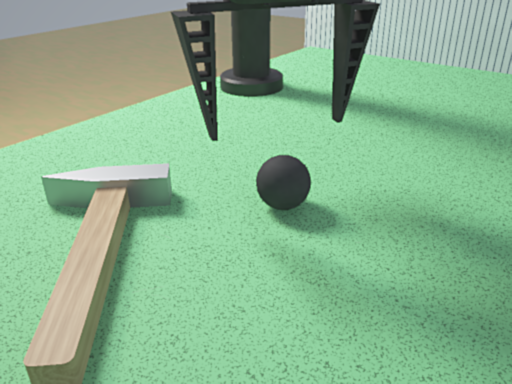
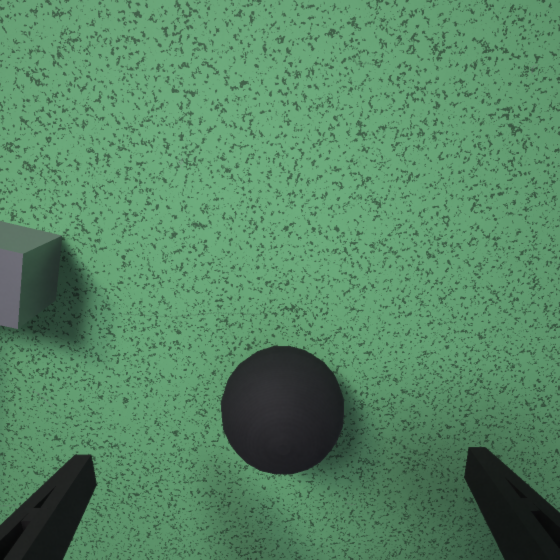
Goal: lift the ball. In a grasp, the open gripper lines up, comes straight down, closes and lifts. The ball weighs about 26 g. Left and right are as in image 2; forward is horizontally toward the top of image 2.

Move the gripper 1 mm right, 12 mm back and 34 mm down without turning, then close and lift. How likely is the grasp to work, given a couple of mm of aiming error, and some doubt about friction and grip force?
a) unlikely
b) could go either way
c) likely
b
